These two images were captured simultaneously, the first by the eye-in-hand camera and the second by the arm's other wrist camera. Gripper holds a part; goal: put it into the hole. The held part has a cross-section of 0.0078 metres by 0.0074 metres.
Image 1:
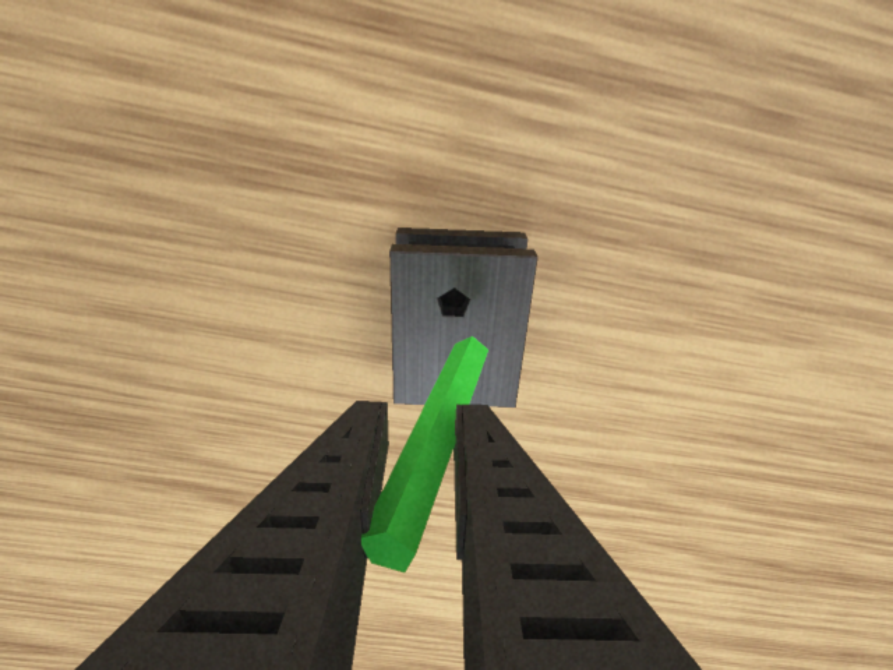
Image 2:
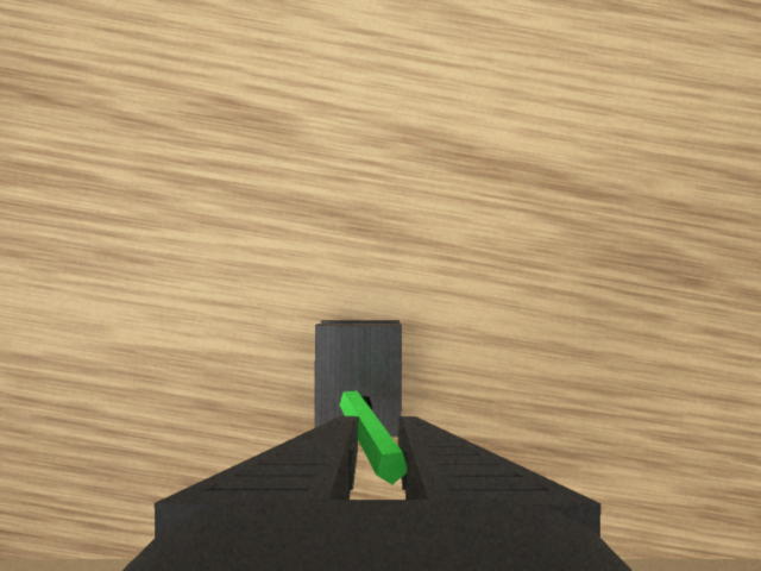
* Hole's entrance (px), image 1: (453, 304)
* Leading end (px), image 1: (471, 351)
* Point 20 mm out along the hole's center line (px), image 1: (455, 346)
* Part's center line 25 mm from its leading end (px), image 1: (441, 422)
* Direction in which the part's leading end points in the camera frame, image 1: [0.26, -0.47, 0.84]
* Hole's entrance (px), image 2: (362, 405)
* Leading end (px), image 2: (350, 400)
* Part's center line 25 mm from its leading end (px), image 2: (366, 425)
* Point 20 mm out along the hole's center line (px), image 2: (360, 424)
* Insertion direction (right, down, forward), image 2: [-0.01, -0.01, 1.00]
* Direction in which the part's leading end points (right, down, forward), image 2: [-0.27, -0.01, 0.96]
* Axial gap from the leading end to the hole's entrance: 12.4 mm
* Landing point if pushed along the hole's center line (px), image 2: (352, 390)
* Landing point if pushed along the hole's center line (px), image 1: (468, 325)

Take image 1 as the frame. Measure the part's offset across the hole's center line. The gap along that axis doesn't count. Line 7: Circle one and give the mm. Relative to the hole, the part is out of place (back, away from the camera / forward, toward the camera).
Back, away from the camera, 6.3 mm

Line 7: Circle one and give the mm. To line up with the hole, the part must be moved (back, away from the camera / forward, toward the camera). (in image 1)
Forward, toward the camera, 6.3 mm

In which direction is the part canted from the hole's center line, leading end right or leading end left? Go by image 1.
Right

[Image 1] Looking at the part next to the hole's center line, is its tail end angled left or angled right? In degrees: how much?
15° left
